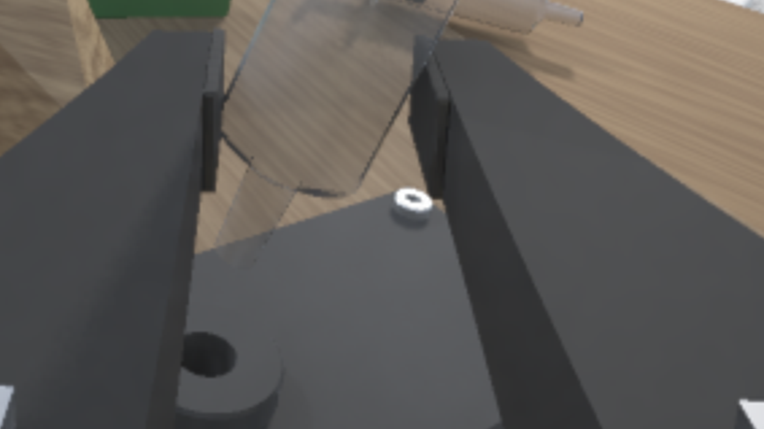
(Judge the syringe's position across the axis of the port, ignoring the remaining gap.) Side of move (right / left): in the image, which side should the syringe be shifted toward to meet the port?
Left
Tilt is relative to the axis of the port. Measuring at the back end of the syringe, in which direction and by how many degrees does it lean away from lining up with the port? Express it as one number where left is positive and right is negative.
-13°
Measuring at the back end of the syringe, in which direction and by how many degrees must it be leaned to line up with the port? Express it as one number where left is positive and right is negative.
+13°
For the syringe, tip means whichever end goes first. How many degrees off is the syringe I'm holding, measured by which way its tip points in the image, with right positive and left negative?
-13°
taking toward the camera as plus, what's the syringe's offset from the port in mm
+0.9 mm
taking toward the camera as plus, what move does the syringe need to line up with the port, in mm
-0.9 mm
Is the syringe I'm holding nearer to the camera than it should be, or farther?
It's nearer than it should be.
